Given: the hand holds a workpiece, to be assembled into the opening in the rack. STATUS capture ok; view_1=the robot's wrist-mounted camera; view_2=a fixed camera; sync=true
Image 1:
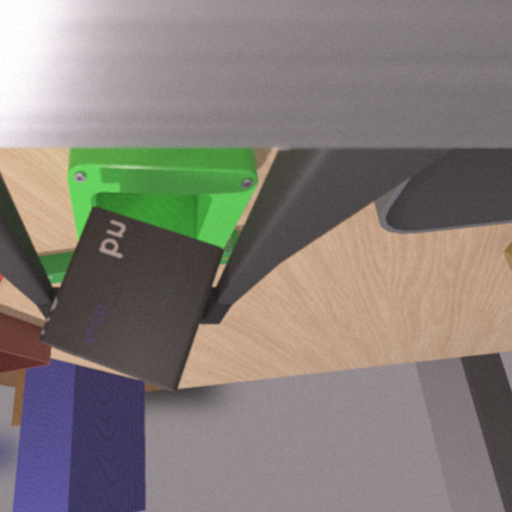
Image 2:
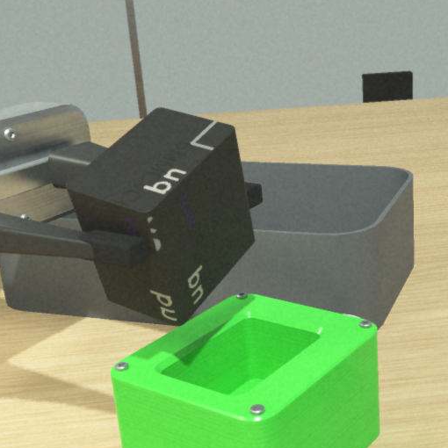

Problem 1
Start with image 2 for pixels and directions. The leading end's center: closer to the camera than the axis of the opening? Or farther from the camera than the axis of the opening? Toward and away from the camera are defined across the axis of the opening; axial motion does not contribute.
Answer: farther

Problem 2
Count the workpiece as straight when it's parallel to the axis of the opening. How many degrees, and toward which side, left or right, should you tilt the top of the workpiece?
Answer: 6 degrees, right

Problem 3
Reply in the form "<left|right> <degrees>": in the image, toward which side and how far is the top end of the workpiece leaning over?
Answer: left 6

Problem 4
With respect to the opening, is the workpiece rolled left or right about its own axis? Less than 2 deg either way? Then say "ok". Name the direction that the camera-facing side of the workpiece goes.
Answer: right

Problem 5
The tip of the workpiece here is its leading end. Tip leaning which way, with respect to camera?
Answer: Away from the camera.

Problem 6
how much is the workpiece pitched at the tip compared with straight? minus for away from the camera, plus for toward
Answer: -21°

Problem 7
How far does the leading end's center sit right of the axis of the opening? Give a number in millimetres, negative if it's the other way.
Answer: -18

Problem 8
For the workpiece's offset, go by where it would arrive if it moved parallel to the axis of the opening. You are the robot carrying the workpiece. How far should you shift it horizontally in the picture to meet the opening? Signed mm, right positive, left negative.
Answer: +18 mm
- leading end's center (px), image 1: x=155, y=245
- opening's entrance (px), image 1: x=151, y=222
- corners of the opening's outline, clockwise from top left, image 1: x=94, y=194, x=214, y=198, x=196, y=244, x=98, y=241
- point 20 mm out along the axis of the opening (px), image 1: x=151, y=259
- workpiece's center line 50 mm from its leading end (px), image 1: x=111, y=365
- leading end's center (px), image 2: x=183, y=268
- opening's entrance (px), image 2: x=243, y=348
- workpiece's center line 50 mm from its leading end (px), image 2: x=153, y=157
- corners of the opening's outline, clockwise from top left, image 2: x=155, y=368, x=247, y=311, x=324, y=330, x=237, y=394
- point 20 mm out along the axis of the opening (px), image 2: x=238, y=298
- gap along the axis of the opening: 27 mm
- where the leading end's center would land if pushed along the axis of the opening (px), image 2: x=191, y=336
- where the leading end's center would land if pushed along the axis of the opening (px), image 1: x=154, y=187
